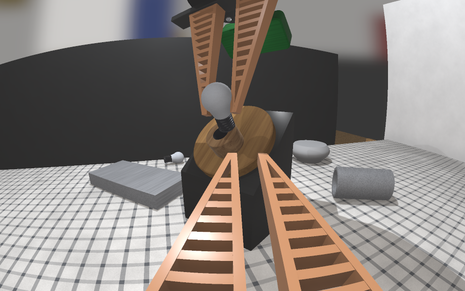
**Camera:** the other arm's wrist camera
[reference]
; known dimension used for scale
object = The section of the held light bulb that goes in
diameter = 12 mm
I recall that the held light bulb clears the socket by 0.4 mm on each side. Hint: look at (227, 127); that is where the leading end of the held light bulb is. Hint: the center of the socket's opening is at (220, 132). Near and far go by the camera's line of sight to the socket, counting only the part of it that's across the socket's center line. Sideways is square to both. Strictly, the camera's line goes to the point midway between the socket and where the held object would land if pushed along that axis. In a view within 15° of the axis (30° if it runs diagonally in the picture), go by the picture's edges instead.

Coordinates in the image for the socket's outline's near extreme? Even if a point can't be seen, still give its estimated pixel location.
(223, 137)
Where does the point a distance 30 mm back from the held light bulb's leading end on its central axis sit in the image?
(214, 91)
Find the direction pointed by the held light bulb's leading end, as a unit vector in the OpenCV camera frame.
[0.24, 0.69, 0.69]
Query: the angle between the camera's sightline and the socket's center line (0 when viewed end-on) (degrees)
52°
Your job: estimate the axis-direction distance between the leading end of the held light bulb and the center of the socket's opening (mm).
6.4 mm
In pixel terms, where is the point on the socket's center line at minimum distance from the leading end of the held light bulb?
(216, 127)
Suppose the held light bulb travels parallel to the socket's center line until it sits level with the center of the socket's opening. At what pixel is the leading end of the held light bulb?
(231, 132)
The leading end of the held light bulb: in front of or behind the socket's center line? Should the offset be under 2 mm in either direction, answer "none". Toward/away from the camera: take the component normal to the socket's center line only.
In front
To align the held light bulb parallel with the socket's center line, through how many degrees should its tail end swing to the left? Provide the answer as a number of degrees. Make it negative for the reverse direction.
11
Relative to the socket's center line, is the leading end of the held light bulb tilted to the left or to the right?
Left
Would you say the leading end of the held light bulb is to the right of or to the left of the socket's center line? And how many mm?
Right, 6.3 mm
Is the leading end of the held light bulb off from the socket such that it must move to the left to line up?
Yes
